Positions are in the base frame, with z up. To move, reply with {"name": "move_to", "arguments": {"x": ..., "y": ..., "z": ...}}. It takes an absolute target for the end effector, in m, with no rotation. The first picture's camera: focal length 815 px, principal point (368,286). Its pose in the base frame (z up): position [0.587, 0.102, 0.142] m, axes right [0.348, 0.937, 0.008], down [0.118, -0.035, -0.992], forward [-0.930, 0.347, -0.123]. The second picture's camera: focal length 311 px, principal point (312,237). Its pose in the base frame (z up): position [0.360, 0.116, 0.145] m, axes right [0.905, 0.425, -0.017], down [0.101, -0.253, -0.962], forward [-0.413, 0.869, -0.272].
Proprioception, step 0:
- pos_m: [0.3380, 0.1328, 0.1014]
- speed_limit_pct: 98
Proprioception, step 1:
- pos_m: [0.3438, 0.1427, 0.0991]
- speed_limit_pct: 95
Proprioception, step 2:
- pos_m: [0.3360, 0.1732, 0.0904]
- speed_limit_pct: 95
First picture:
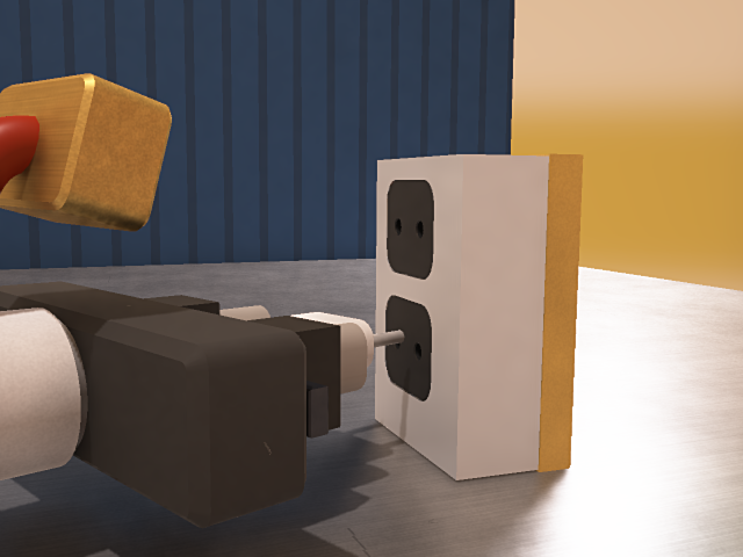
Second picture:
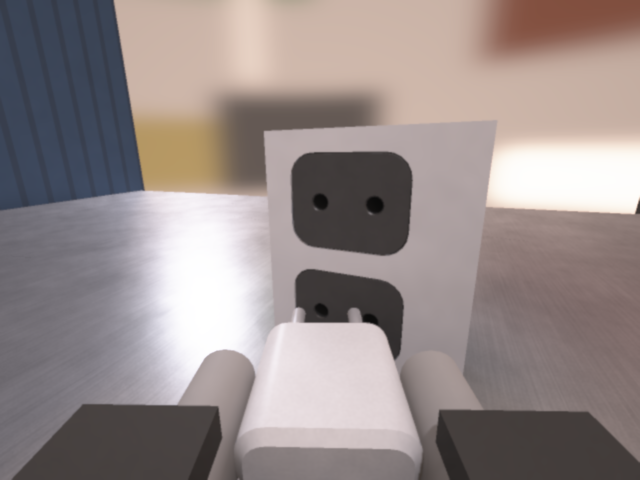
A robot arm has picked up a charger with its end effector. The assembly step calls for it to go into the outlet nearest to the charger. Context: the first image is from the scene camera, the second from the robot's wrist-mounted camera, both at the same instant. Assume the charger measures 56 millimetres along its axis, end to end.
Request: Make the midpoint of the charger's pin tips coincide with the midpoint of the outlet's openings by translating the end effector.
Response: {"name": "move_to", "arguments": {"x": 0.3399, "y": 0.1812, "z": 0.0857}}
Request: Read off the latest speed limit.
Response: 95%
